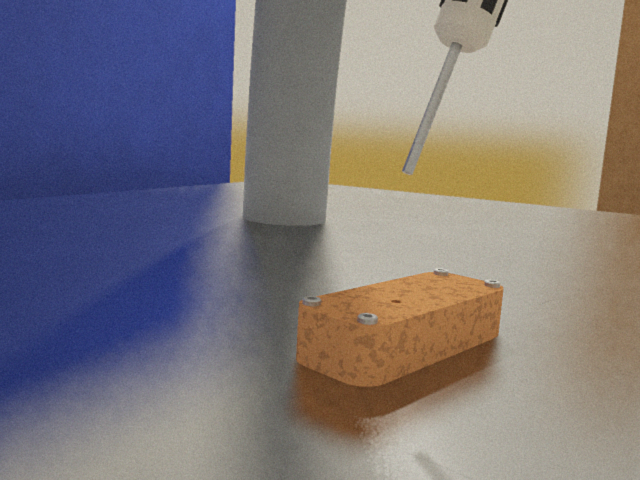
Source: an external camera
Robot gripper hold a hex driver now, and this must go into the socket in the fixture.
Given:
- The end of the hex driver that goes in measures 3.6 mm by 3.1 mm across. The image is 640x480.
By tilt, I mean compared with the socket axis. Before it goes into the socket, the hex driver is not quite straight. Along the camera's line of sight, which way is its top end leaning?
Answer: Away from the camera
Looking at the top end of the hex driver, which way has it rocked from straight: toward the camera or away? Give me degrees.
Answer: Away from the camera, 10°
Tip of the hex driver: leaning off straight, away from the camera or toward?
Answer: Toward
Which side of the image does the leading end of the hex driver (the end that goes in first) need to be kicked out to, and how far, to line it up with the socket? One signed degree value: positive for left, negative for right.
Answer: -17°
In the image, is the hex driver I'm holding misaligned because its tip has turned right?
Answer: No
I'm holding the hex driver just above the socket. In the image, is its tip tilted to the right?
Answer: No
